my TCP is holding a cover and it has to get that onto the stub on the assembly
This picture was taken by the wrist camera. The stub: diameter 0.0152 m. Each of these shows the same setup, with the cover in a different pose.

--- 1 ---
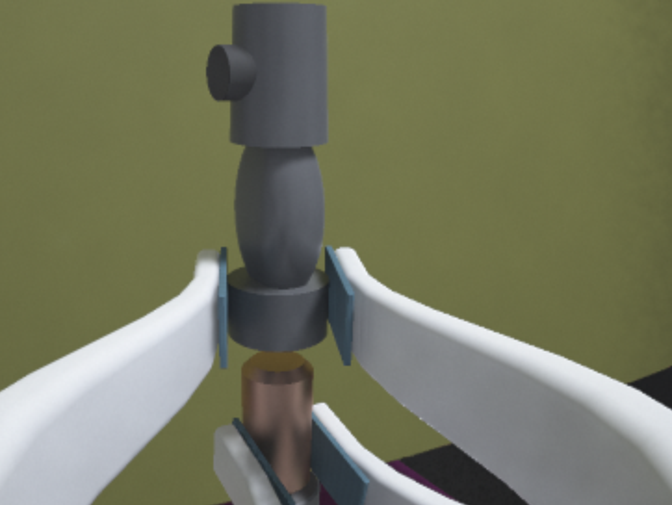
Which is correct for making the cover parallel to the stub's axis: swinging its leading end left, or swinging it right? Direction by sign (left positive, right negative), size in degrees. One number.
0
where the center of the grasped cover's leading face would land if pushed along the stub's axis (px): [277, 364]

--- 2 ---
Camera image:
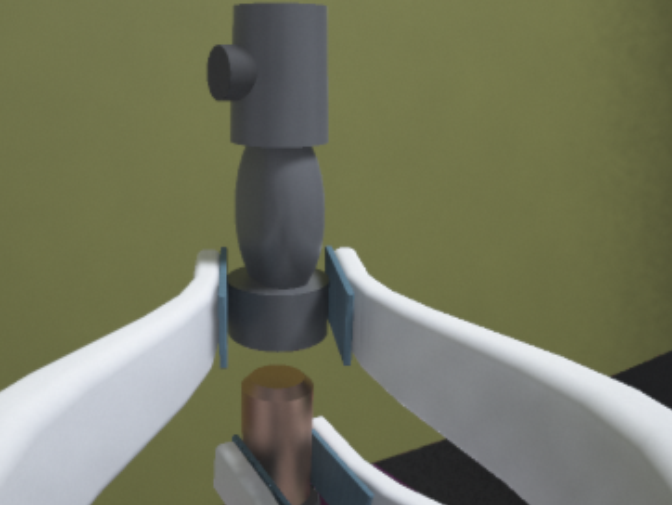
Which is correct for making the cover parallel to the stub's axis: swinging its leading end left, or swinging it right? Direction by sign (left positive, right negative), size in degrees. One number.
0
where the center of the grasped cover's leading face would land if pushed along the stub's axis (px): [277, 376]

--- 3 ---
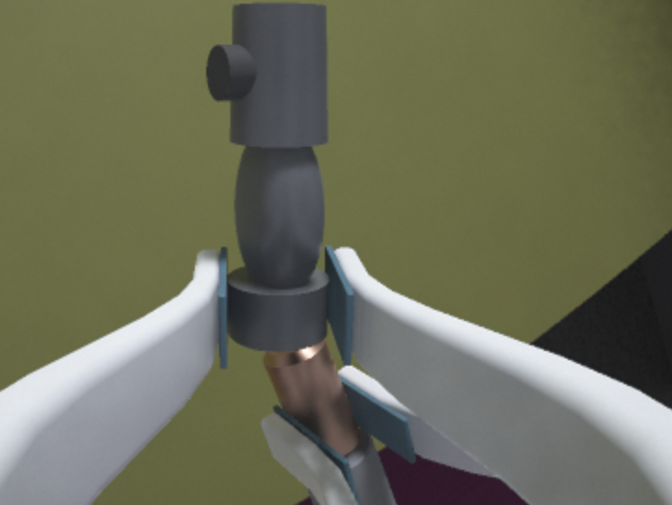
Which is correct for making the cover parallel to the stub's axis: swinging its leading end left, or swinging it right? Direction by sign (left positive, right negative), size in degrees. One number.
-20
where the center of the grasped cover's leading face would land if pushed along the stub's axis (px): [293, 372]

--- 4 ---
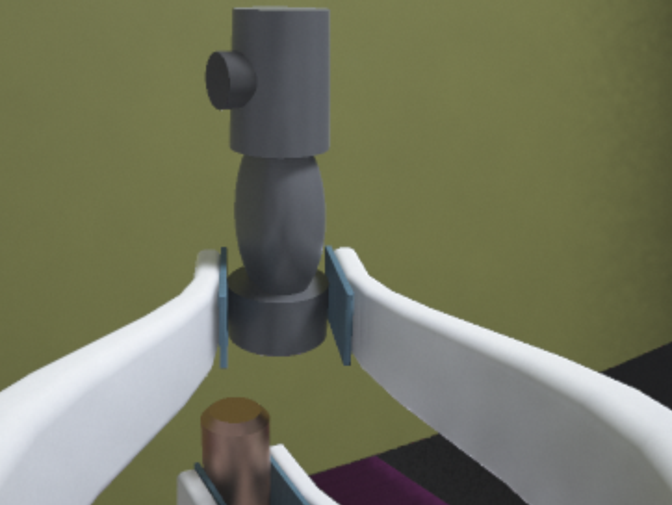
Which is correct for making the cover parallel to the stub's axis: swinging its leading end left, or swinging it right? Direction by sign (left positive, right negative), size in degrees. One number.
0
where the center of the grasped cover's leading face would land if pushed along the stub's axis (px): [276, 413]

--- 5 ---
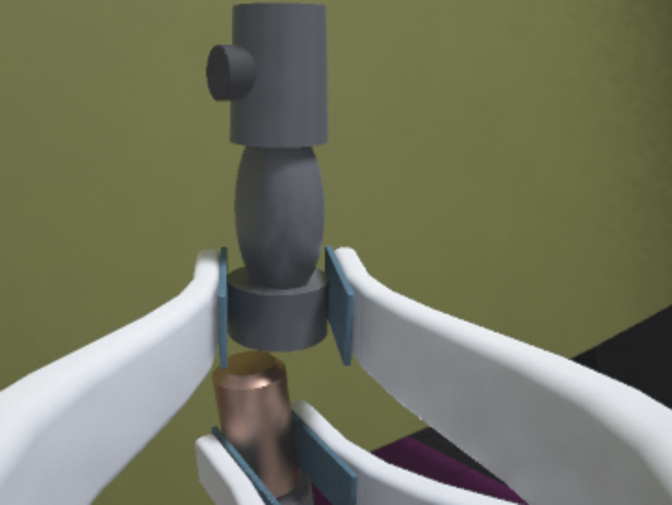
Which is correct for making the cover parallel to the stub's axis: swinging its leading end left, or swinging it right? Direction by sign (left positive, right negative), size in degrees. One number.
-7
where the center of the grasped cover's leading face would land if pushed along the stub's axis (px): [280, 354]

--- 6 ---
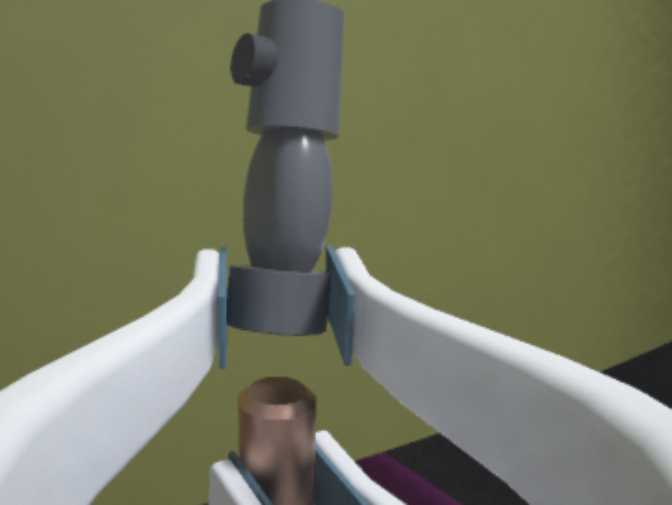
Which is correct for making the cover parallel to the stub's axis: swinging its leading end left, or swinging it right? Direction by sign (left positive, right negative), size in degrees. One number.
-4
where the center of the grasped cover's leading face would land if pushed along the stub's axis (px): [275, 366]

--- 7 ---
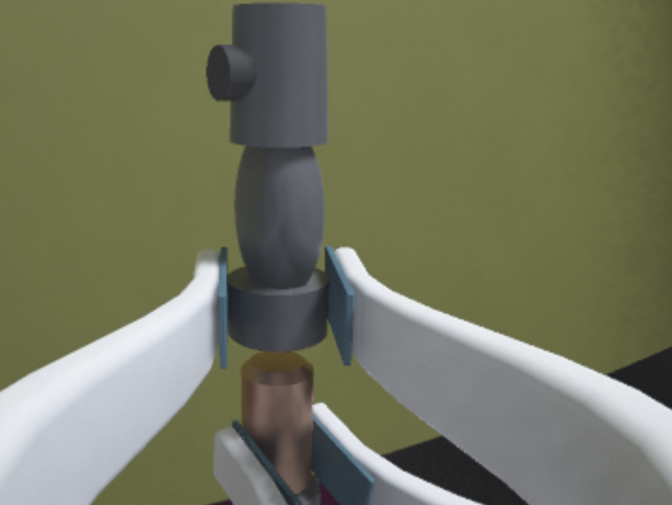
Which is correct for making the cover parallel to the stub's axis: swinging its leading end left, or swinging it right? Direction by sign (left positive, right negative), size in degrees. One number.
0
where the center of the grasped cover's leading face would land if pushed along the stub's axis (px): [277, 360]

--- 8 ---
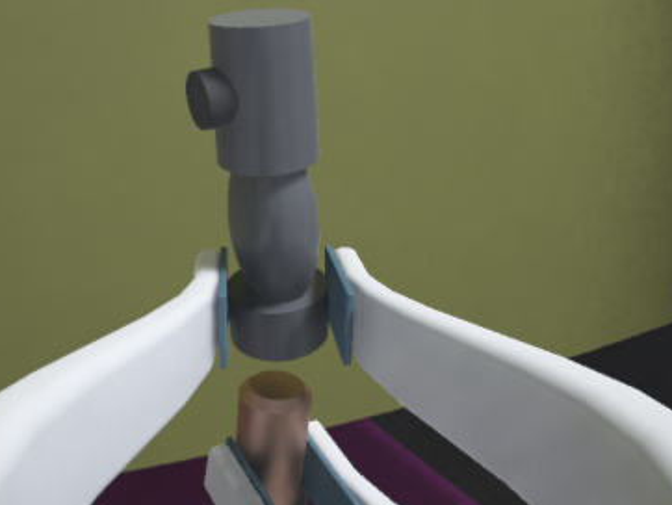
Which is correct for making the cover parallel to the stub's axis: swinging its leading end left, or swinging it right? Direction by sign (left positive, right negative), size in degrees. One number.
+7
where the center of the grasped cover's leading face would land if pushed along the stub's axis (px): [276, 369]
